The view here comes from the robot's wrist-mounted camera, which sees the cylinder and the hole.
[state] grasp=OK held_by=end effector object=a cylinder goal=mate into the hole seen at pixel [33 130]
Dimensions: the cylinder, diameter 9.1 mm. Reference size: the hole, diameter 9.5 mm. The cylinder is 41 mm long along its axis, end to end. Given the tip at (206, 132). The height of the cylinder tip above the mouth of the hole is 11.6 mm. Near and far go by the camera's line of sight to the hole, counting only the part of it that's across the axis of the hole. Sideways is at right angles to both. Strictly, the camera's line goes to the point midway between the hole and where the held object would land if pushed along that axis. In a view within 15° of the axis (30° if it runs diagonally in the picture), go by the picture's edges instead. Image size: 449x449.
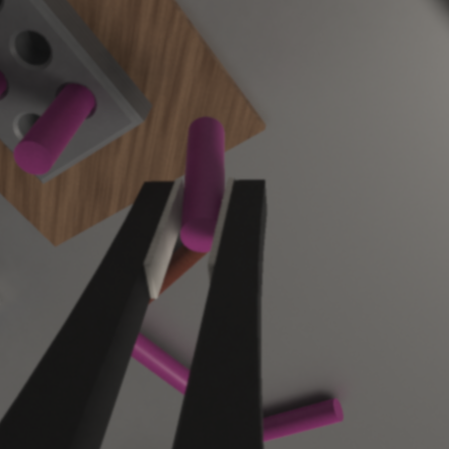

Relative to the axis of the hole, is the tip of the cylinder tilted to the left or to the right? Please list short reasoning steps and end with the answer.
Tip at (206, 132)
30 mm back along its center line: (204, 203)
If it were straight, that would be at (183, 199)
The difference has a component of 19.5 px to the right
At about 4.6 px/mm, that's 19.5 / 4.6 = 4.2 mm
Its back end leans asin(4.2 / 30) = 8° that way, so its tip points to the left
Answer: Left
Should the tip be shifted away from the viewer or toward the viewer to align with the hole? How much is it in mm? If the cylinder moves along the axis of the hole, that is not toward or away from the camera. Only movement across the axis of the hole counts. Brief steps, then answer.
Tip at (206, 132), hole at (33, 130)
Gap along the axis ≈ 11.6 mm
Pushed straight in, it lands at (213, 111)
Its miss has a component of 107.8 px toward the viewer
Scale that way ≈ 3.06 px/mm
Offset = 107.8 / 3.06 = 35.2 mm
Answer: 35.2 mm away
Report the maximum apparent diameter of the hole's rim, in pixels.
36
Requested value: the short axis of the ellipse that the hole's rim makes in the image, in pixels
27
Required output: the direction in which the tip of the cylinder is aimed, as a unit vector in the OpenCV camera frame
[-0.05, -0.60, 0.80]
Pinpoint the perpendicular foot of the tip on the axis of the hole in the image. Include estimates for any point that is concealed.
(16, 150)
